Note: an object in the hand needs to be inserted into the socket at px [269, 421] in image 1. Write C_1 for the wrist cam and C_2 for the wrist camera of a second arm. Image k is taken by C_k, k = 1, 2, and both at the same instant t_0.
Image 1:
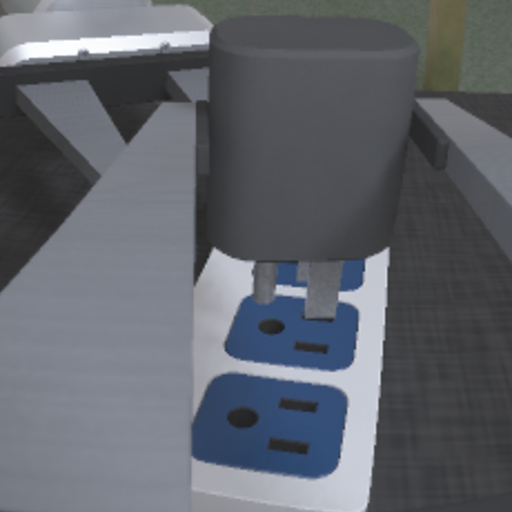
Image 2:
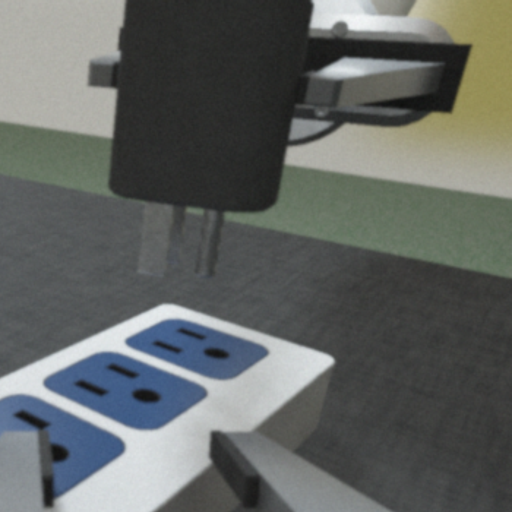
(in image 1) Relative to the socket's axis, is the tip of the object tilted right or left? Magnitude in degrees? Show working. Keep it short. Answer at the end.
Tip at (291, 298)
50 mm back along its center line: (311, 76)
If it were straight, that would be at (304, 74)
The difference has a component of 7.2 px right
At about 5.48 px/mm, that's 7.2 / 5.48 = 1.3 mm
Its top leans asin(1.3 / 50) = 1° that way, so its tip points left
Final answer: left, 1°
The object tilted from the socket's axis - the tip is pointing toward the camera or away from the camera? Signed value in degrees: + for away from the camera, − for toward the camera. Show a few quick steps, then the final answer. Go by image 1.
If it were straight, the object would be seen about 54° from end-on
It's seen about 52° from end-on
Its top leans 54 - 52 = 2° toward the camera, so its tip points away from the camera
Final answer: 2
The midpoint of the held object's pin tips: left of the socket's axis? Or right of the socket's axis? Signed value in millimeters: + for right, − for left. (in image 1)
2.4
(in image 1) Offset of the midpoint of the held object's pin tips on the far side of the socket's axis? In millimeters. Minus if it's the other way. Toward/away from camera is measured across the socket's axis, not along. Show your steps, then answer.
Image 1: tip at (291, 298), socket at (269, 421)
Image 2: tip at (180, 271), socket at (196, 346)
Let g be the gap along the axis, d the offset away from image 1's camera, and s the offset to the right in image 1
s ≈ 2.4 mm
In image 1 it looks 26.6 mm out along the axis: 0.69 g + 0.73 d - 0.01 s = 26.6
In image 2 it looks 16.9 mm out along the axis: 0.92 g - 0.38 d + 0.13 s = 16.9
Solving: g = 23.8 mm, d = 14.0 mm
Final answer: 14.0
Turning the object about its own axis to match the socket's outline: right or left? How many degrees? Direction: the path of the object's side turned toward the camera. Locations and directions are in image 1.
left, 15°
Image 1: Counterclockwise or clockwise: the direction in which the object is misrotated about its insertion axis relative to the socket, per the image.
counterclockwise
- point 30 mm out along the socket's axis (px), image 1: (277, 315)
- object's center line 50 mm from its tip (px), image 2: (212, 41)
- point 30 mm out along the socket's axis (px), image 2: (215, 236)
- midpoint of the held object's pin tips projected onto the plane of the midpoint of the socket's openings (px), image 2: (166, 361)
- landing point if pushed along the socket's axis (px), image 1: (284, 379)
